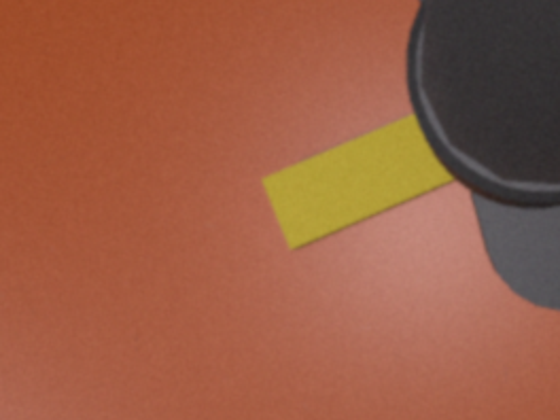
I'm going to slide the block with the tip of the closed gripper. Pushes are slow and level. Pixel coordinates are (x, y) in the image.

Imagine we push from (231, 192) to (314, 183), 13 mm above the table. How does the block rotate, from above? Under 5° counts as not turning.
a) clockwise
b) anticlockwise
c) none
c
